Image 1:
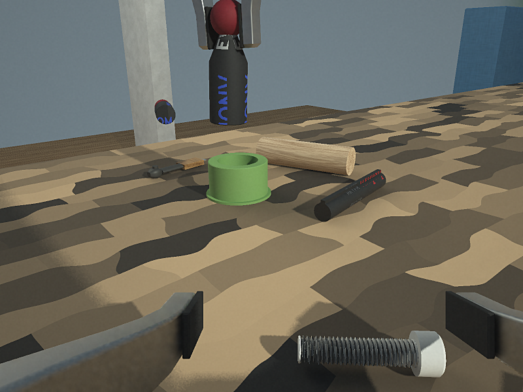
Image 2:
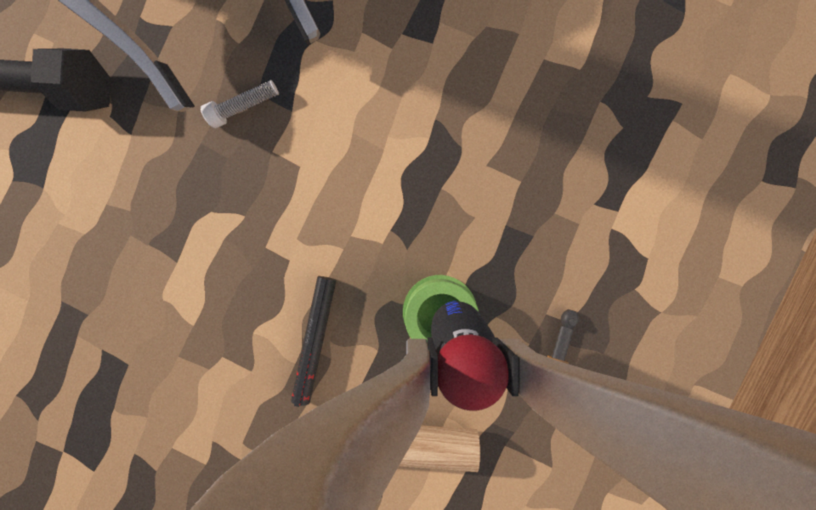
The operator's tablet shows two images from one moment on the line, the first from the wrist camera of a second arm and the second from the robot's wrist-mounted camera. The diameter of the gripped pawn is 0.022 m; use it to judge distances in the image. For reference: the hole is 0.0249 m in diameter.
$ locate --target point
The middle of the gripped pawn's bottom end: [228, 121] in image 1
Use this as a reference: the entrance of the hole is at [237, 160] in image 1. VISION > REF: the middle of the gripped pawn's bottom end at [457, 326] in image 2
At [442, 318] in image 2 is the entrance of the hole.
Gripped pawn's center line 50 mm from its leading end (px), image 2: [468, 363]
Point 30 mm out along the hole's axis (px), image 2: [446, 332]
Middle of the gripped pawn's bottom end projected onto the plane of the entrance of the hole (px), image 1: [229, 159]
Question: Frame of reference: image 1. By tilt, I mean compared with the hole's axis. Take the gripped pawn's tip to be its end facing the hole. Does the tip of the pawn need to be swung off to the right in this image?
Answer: Yes.
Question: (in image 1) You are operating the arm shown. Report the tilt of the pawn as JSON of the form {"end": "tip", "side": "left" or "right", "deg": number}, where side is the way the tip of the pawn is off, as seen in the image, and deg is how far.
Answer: {"end": "tip", "side": "left", "deg": 2}
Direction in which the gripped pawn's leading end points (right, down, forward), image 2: [0.07, -0.02, 1.00]
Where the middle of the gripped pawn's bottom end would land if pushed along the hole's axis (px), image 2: [452, 316]
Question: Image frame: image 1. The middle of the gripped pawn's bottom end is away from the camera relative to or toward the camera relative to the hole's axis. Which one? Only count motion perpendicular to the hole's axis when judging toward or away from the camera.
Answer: Away
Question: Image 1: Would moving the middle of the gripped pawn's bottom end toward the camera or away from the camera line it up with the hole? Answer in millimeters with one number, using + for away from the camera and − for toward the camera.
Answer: -2
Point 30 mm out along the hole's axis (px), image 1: [236, 110]
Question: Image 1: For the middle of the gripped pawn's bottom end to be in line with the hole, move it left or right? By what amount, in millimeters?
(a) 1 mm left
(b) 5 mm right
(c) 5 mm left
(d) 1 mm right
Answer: b
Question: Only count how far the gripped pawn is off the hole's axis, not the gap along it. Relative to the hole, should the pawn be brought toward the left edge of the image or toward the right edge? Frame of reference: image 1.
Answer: It should be brought toward the right edge.
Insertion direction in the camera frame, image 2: [0.03, -0.01, 1.00]
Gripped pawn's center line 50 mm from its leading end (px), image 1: [228, 31]
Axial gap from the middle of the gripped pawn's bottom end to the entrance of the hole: 23 mm
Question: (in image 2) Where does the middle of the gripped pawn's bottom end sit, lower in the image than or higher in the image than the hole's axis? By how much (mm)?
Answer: Higher, 1 mm
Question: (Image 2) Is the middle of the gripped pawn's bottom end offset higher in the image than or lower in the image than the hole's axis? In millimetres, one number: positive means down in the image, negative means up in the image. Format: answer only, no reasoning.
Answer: -1
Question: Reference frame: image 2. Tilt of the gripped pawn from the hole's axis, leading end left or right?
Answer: Right
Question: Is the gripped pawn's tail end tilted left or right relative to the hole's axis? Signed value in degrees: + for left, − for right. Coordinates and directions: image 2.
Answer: +2
